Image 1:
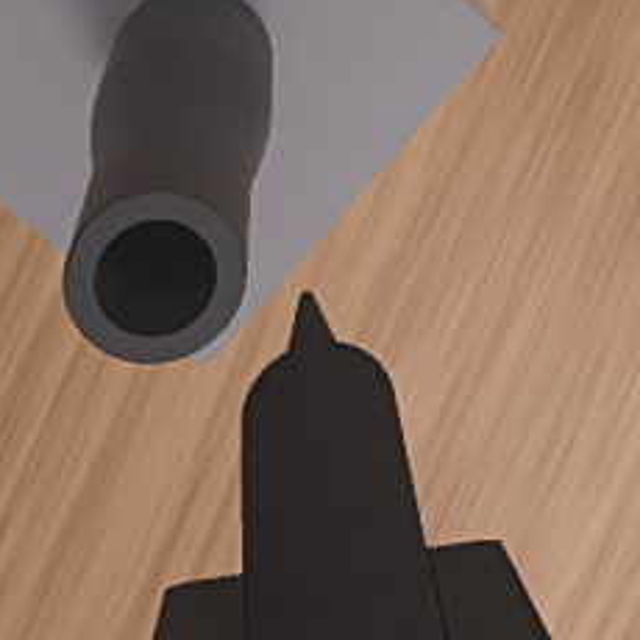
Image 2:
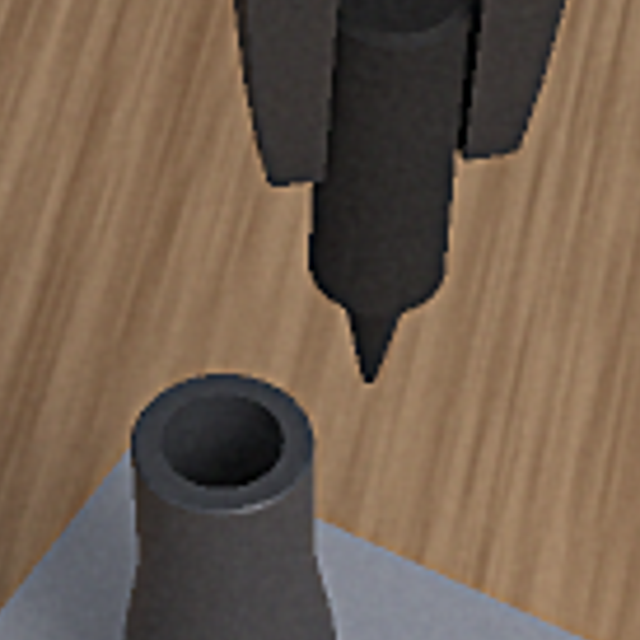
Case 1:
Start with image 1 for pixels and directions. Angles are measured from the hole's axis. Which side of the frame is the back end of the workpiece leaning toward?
Right

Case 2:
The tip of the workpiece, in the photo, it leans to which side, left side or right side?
left

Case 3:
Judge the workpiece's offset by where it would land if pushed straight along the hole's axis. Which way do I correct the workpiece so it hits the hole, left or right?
left

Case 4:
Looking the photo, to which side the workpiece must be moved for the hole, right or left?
Left

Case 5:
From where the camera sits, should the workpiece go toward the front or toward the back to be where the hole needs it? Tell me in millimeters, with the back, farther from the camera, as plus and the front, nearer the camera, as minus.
+1.4 mm

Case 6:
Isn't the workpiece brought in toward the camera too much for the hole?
Yes

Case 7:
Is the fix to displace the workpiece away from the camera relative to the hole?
Yes
